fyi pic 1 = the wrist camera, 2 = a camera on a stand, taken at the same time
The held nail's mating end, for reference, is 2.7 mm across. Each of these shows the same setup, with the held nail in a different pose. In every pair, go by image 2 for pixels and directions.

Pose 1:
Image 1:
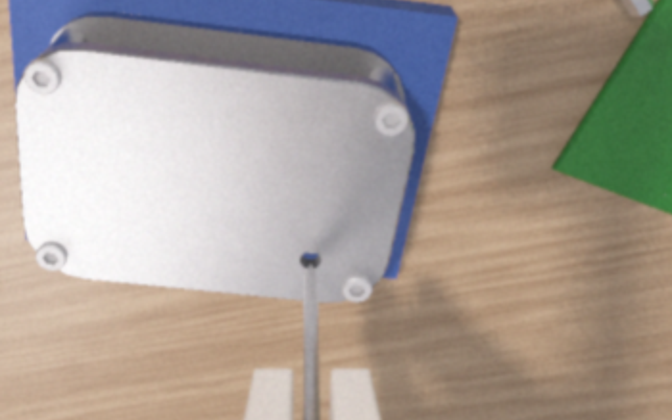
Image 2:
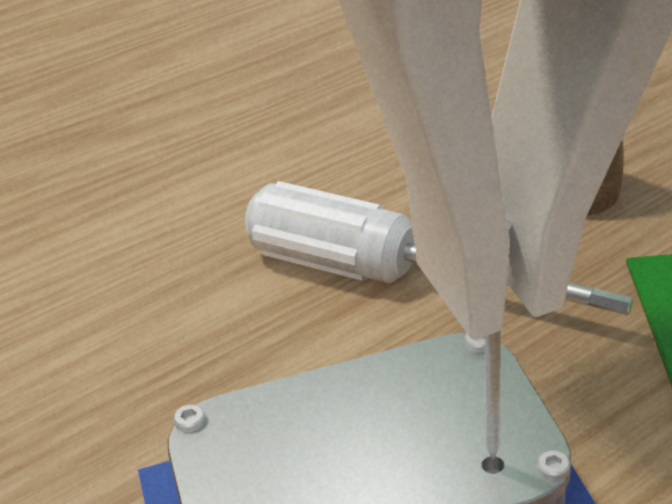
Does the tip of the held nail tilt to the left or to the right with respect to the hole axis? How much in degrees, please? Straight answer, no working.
0°

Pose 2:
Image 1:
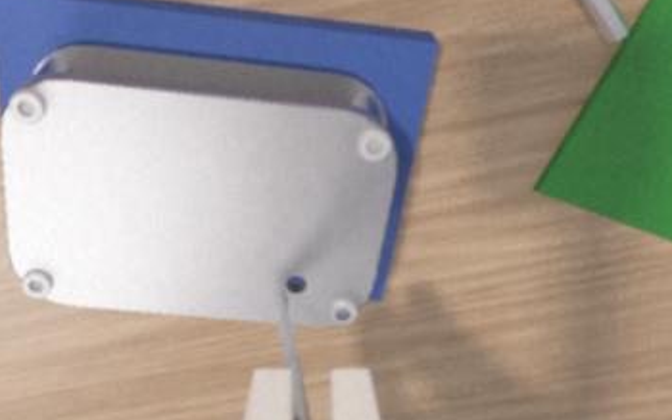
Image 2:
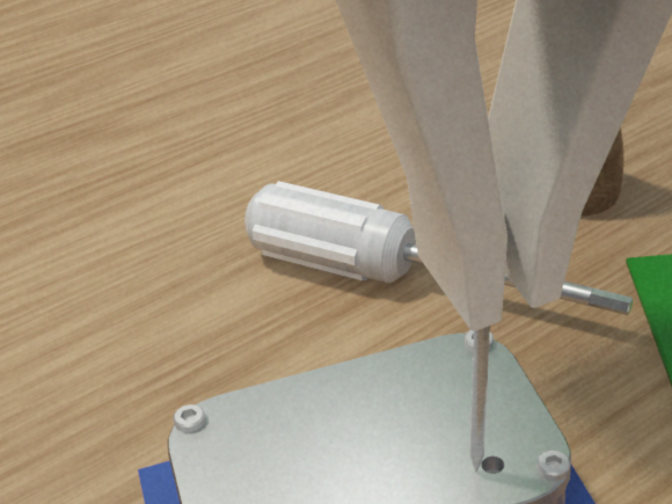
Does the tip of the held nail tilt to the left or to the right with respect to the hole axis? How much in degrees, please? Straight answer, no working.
2° left

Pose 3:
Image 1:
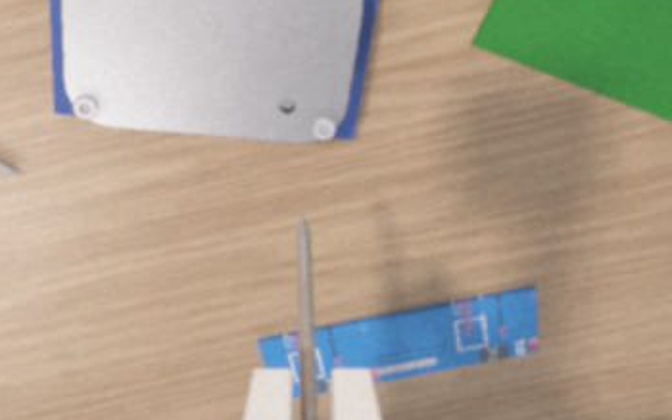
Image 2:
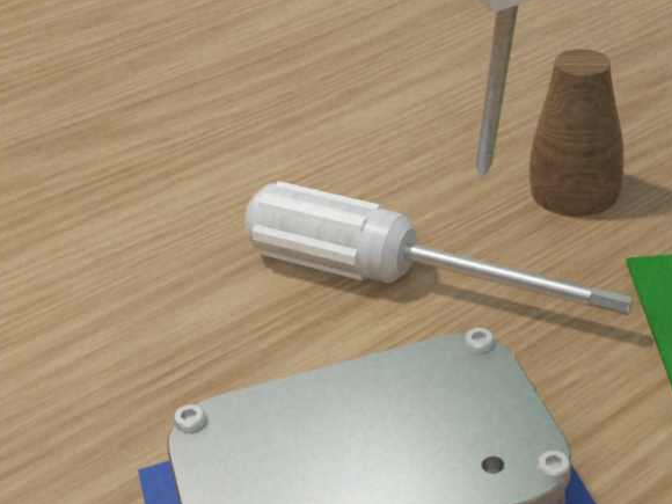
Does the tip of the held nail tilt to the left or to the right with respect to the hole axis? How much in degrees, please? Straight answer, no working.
6° left

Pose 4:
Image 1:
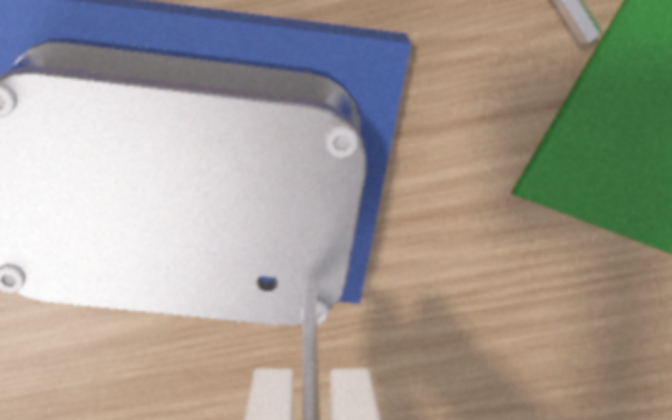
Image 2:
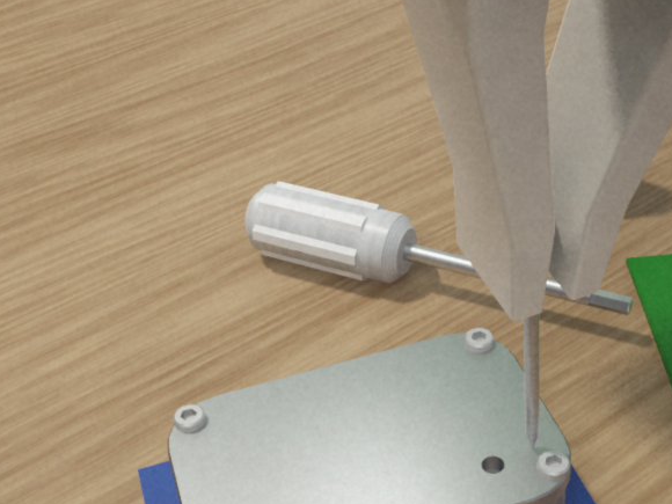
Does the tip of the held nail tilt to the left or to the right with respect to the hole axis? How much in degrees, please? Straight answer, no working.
2° right
